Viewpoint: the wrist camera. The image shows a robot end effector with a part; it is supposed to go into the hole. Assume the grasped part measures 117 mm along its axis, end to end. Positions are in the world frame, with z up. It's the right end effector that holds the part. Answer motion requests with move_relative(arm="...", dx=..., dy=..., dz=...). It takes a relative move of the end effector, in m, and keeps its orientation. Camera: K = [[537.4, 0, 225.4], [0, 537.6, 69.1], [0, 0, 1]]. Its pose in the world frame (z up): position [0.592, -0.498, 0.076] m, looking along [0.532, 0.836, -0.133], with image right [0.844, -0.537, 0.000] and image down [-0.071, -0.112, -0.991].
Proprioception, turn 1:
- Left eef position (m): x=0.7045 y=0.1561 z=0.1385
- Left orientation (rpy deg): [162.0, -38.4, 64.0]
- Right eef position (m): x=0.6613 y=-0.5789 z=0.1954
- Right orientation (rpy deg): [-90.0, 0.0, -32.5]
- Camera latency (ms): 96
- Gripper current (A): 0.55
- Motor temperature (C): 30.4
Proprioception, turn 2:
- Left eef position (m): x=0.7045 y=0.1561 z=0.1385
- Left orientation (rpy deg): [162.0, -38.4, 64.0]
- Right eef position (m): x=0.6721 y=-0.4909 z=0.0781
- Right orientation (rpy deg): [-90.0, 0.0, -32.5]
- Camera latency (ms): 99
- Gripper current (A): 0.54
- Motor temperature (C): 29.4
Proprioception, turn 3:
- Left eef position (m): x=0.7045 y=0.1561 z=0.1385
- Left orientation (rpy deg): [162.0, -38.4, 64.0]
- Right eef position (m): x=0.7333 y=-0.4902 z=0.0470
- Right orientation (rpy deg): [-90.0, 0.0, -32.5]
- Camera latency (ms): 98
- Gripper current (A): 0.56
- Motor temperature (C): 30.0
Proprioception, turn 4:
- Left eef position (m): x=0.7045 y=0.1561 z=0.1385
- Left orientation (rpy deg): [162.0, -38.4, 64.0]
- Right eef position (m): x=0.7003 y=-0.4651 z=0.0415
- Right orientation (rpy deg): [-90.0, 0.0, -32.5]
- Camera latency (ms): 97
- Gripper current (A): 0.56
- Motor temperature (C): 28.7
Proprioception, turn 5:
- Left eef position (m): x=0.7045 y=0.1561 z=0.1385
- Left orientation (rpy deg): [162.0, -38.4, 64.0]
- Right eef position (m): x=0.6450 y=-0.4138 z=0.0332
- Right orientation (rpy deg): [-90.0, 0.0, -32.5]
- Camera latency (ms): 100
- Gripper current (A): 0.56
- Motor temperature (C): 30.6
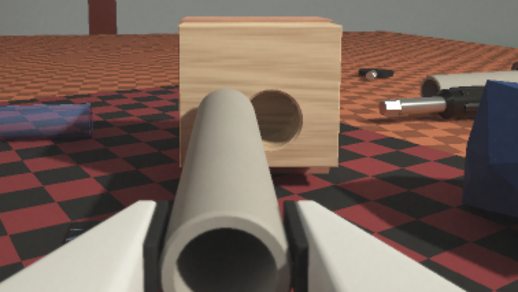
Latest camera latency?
100 ms

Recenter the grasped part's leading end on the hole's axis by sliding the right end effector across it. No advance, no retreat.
move_relative(arm="right", dx=0.0150, dy=-0.0095, dz=-0.0026)

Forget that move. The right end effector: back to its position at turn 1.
move_relative(arm="right", dx=0.0163, dy=-0.1651, dz=0.1622)
